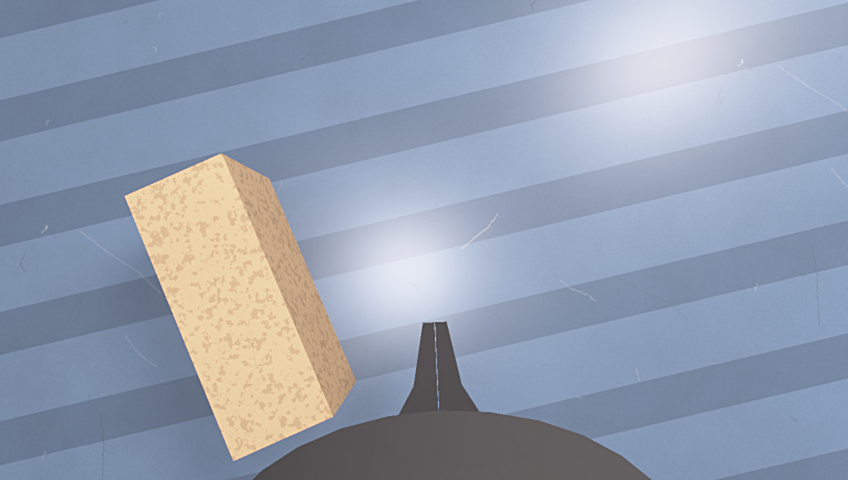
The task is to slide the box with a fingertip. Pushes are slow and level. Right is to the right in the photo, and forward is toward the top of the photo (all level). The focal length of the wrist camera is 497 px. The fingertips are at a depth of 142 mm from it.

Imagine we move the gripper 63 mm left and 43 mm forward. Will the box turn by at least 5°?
Yes

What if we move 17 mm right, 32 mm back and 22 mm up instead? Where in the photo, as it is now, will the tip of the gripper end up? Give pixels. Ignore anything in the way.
[508, 479]
